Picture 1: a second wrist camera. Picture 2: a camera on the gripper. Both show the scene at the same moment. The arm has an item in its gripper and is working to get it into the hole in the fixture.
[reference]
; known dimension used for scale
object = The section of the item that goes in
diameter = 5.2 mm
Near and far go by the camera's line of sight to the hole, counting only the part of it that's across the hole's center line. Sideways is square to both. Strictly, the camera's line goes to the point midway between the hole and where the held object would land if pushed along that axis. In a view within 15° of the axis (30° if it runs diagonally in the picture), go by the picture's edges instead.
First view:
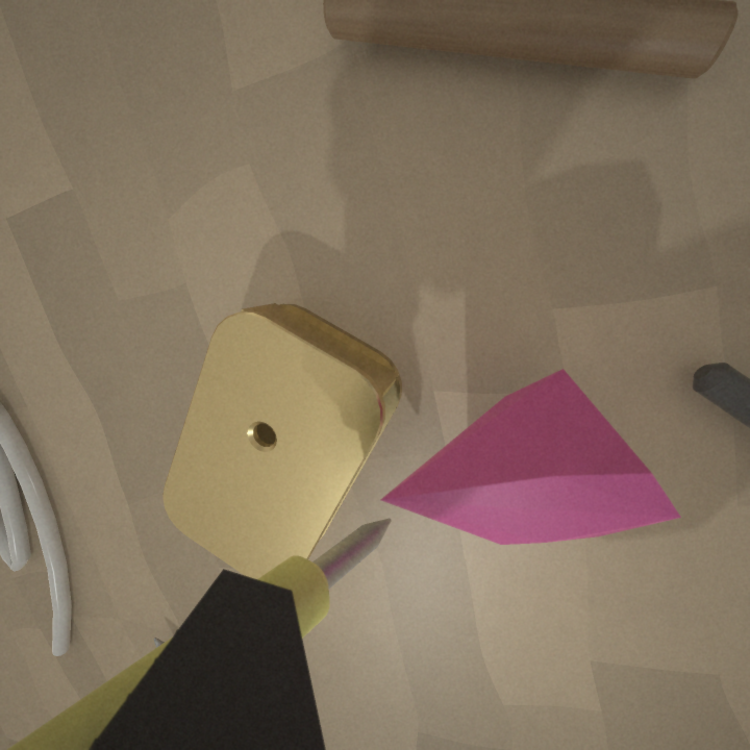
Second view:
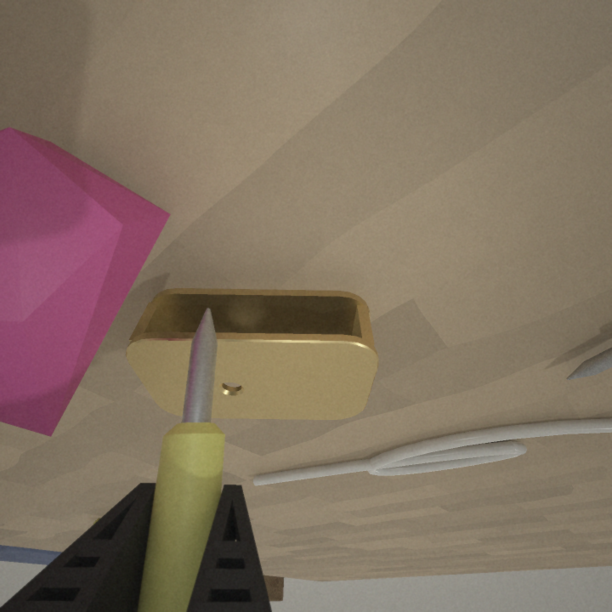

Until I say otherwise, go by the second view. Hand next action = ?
Swing the item's tail end 9 degrees left and 18 degrees closer to the camera, pivoting on its tip. Shift the item 10.4 mm right and 33.0 mm farther from the camera. Then push it straight in.
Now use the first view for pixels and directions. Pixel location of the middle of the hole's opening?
[262, 436]
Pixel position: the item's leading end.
[389, 519]
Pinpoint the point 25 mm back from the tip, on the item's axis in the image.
[309, 584]
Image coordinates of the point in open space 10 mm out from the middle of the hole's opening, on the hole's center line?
[235, 457]
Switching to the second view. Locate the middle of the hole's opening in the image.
[231, 389]
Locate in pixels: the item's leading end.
[208, 308]
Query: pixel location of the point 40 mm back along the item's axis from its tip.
[185, 527]
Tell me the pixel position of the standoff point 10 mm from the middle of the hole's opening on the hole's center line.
[224, 421]
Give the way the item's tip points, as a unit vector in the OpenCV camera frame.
[-0.04, -0.90, 0.43]
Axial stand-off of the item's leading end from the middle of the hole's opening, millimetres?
0.3 mm
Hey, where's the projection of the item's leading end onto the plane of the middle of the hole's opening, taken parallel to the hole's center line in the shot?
[208, 308]
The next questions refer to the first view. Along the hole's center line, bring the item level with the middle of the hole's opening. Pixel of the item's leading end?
[390, 519]
